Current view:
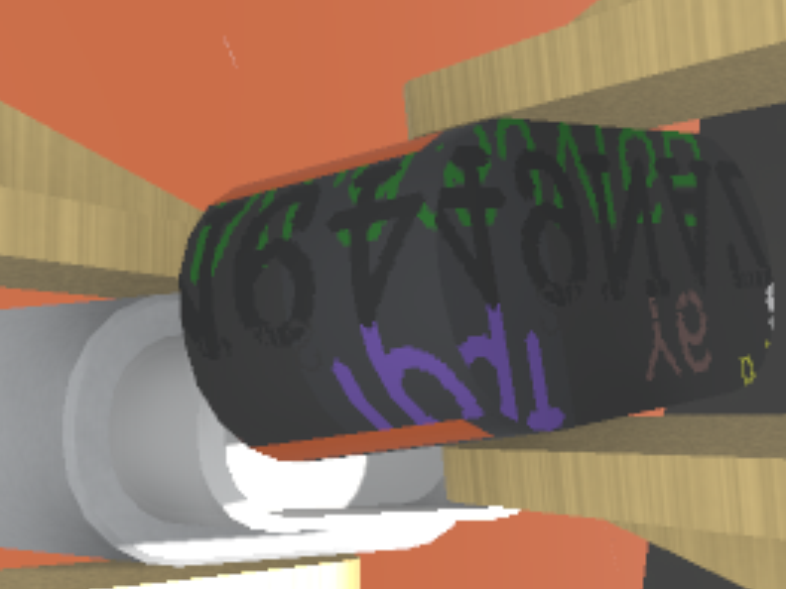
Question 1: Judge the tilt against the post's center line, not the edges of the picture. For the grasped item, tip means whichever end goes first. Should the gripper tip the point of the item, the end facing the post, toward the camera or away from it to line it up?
Away from it
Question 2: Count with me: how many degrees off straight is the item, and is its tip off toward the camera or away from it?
7 degrees, toward the camera.
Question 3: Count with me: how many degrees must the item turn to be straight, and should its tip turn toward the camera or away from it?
7 degrees, away from the camera.
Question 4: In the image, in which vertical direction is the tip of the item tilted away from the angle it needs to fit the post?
Down
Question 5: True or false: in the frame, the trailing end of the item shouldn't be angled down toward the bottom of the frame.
False
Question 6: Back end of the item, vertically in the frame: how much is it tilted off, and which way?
6°, up
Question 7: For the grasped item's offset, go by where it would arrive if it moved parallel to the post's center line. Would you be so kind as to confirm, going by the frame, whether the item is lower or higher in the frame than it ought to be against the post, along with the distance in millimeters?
Higher, 9.2 mm
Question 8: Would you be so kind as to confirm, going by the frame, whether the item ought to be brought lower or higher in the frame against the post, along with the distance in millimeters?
Lower, 9.2 mm
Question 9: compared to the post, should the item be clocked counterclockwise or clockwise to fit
clockwise
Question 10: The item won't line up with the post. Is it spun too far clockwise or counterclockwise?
It's spun 8° too far counterclockwise.
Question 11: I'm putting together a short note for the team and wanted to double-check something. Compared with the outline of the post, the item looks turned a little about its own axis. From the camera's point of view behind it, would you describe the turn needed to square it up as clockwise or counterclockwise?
Clockwise
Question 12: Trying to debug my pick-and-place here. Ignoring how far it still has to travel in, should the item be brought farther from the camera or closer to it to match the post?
Farther
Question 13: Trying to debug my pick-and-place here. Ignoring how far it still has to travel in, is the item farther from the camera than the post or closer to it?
Closer
